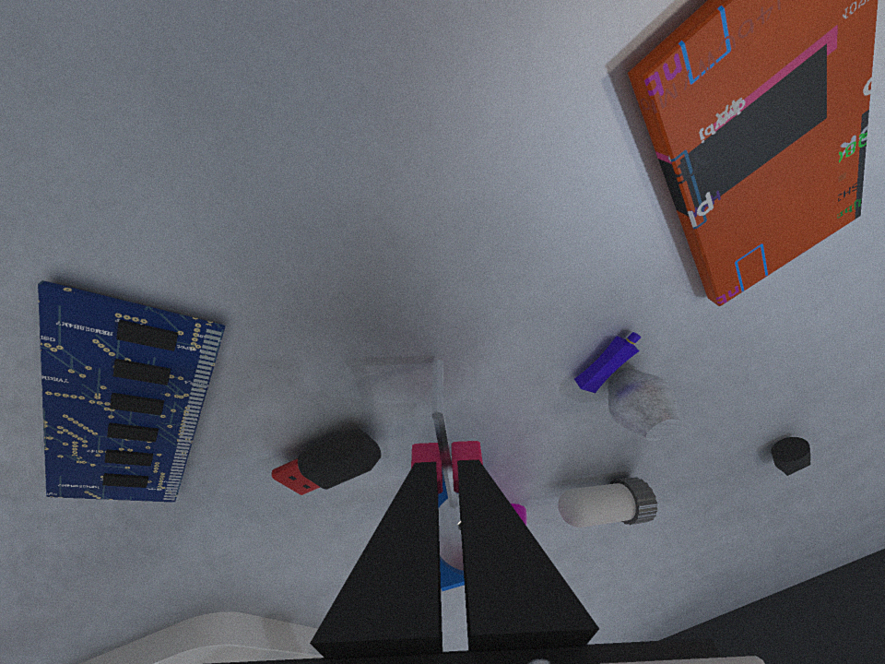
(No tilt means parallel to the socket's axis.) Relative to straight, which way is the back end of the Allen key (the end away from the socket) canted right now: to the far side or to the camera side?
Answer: Far side

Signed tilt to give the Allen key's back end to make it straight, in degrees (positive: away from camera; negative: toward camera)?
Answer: -2°

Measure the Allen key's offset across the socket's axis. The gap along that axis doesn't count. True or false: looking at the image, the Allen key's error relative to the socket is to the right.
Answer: False

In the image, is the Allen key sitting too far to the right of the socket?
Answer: No

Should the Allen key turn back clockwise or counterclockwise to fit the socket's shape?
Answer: counterclockwise
